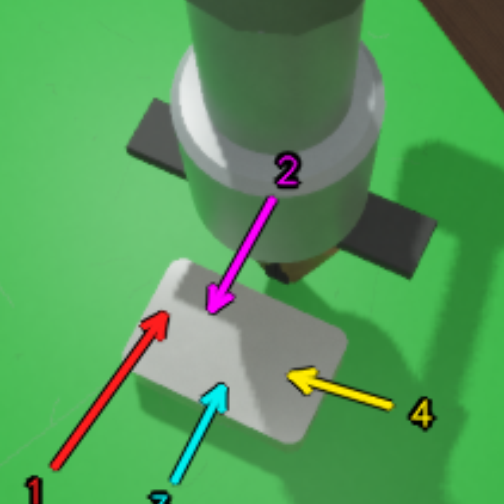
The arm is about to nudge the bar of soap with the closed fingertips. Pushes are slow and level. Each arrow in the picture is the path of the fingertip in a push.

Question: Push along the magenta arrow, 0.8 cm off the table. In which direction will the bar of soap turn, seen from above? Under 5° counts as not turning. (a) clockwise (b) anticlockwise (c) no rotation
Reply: b
